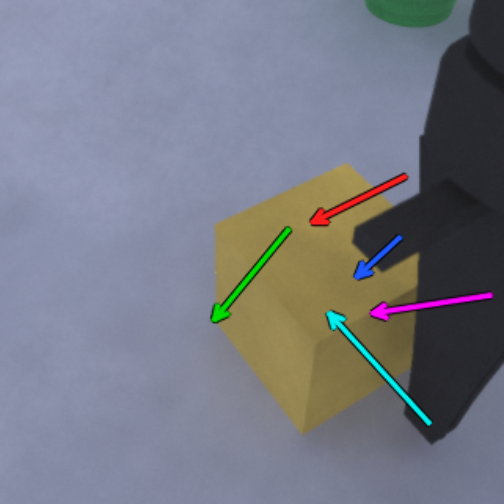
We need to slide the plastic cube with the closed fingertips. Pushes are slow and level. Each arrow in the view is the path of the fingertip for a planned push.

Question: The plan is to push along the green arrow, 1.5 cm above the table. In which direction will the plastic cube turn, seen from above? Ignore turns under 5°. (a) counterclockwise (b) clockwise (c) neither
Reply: a
